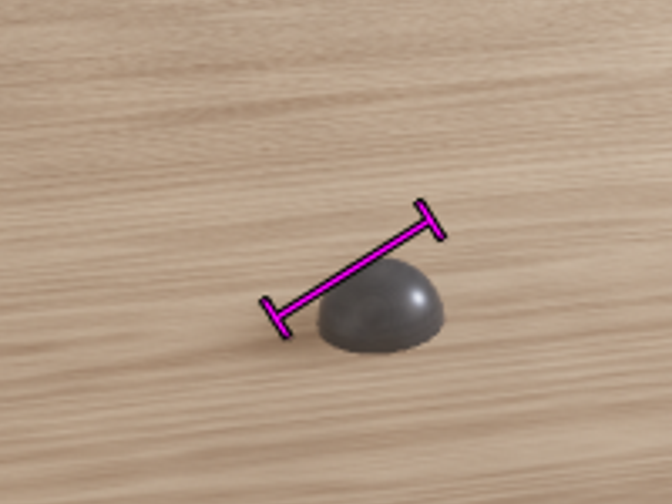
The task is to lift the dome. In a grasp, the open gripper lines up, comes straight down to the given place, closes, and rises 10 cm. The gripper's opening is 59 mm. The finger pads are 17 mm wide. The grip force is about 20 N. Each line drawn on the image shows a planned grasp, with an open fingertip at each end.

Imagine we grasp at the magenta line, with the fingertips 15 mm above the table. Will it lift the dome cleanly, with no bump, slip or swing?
No.
